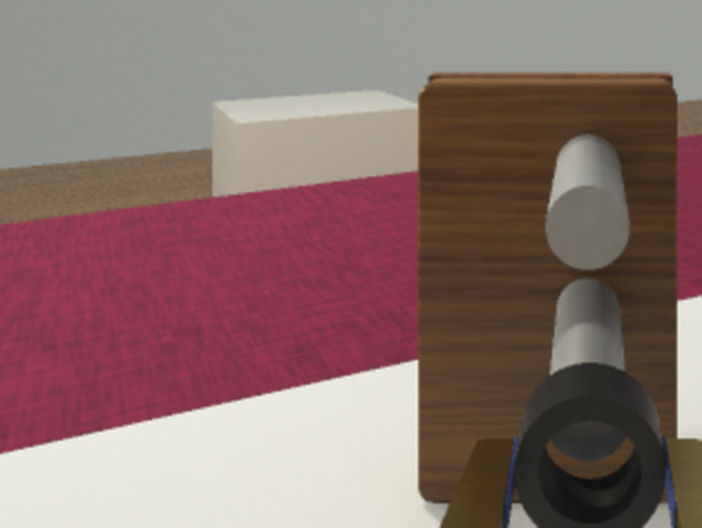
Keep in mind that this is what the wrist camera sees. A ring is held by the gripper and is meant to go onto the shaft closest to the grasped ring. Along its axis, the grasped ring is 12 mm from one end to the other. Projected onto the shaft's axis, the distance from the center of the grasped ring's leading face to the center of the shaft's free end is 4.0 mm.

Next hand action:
It's lined up and straight, so guide it straight on.
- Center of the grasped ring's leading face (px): (590, 431)
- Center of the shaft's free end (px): (587, 419)
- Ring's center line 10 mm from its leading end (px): (590, 464)
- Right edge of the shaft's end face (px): (629, 419)
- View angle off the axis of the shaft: 28°
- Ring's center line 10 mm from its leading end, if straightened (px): (590, 464)
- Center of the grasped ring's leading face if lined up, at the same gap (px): (587, 431)
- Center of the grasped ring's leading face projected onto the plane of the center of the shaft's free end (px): (590, 419)
